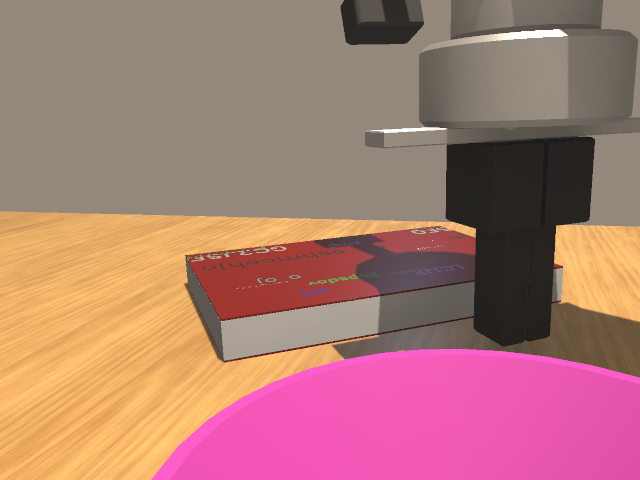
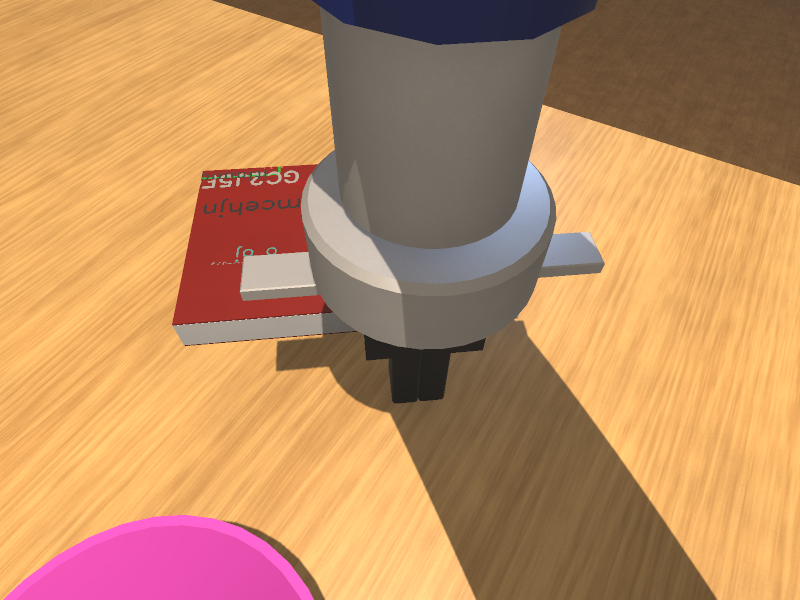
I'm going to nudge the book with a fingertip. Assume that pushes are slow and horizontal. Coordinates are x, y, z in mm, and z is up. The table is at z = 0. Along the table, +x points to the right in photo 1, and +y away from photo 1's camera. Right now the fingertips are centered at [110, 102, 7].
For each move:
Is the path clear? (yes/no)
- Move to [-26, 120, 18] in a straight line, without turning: no
